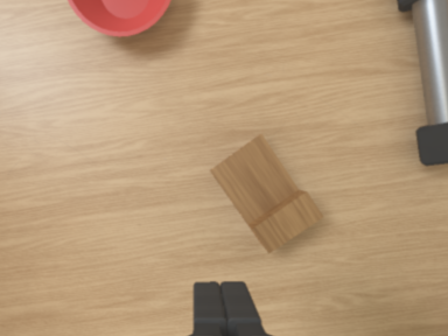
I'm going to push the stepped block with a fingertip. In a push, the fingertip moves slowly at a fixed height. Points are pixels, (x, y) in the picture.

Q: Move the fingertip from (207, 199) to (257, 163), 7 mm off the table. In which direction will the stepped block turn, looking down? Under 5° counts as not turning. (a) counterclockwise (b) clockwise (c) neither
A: b
